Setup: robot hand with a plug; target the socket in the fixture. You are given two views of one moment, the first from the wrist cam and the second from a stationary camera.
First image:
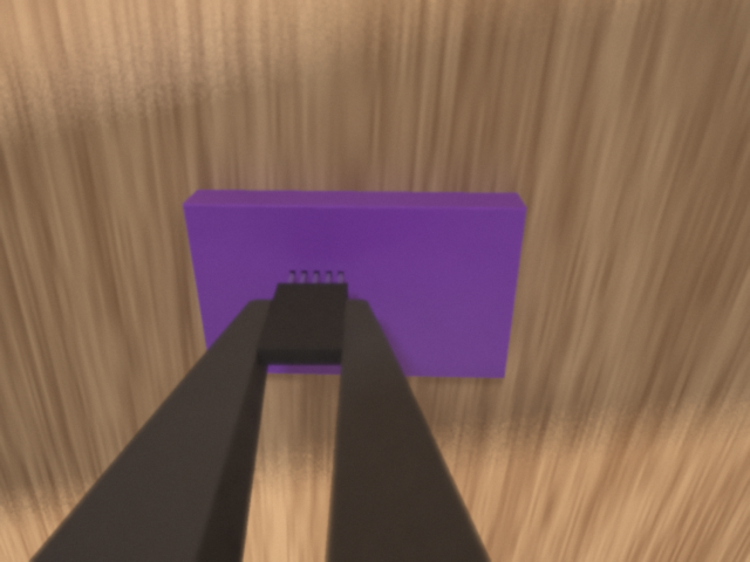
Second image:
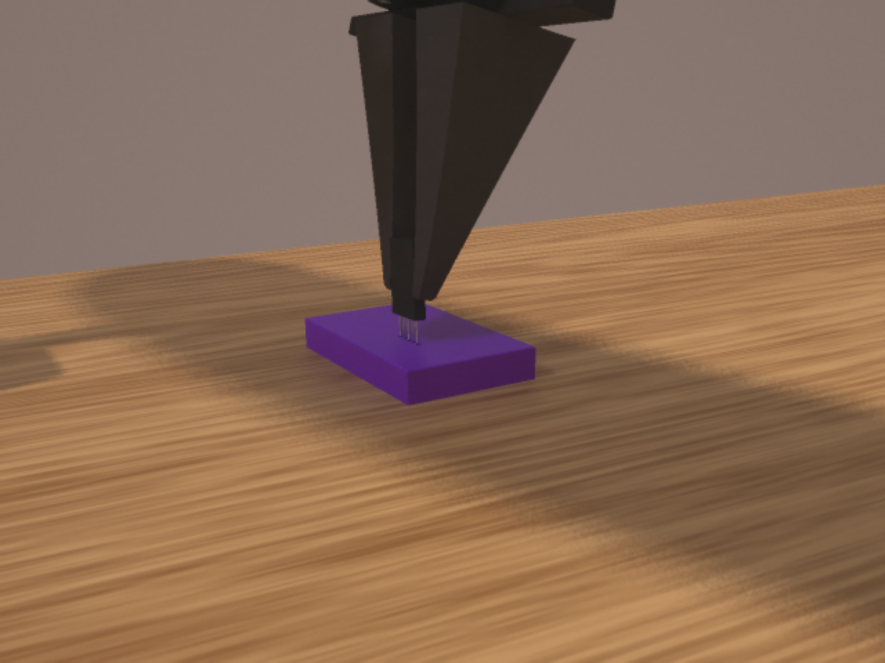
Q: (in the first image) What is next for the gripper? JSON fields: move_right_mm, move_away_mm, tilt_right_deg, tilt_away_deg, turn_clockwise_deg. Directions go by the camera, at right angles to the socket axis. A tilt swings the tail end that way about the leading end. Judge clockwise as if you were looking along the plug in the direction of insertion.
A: {"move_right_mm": 0.0, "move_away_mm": 0.0, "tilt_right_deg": -2, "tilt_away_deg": 0, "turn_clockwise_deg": 0}
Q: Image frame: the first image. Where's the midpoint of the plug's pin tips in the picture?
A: [316, 274]
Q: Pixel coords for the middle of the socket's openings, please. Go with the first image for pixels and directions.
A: [316, 273]
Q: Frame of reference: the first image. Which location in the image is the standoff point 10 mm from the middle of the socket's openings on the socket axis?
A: [310, 296]
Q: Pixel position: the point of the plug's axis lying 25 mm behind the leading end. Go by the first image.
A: [302, 342]
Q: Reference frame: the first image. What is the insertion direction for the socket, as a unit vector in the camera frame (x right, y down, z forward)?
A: [0.03, -0.45, 0.89]
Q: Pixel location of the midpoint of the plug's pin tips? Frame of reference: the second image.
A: [409, 338]
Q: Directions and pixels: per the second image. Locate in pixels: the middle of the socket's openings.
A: [409, 340]
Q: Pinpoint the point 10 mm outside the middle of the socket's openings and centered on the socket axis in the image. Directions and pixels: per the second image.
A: [408, 306]
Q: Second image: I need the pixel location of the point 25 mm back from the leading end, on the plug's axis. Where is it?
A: [406, 253]
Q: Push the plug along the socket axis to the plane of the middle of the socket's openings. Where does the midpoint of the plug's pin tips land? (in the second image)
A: [409, 340]
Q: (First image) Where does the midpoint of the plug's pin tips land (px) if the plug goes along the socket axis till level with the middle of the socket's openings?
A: [316, 274]
